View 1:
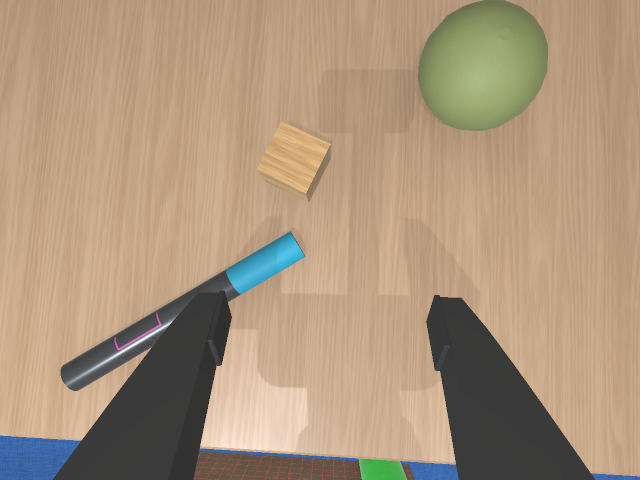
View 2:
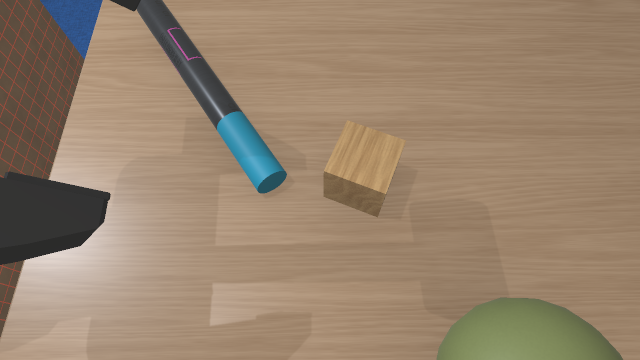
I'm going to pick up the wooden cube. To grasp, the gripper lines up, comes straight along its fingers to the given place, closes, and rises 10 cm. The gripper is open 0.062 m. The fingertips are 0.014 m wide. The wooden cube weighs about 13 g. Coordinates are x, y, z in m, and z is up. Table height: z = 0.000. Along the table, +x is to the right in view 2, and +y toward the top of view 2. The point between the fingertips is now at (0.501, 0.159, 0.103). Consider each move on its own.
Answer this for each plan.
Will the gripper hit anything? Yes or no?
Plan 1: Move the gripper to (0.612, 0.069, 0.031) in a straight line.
Yes
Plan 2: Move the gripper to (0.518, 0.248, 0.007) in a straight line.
Yes
